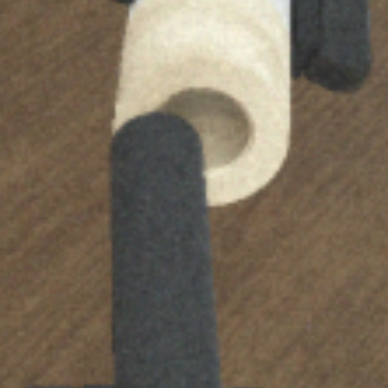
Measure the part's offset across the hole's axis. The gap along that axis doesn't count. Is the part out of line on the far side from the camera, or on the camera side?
On the camera side, 1 mm.
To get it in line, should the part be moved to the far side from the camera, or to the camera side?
To the far side from the camera, 1 mm.
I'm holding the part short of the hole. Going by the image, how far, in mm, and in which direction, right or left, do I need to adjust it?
4 mm, right
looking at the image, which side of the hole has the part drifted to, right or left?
left
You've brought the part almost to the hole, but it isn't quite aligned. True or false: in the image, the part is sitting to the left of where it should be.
True
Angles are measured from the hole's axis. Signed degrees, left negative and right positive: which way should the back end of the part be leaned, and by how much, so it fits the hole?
-4°
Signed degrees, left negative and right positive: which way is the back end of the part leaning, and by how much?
+4°
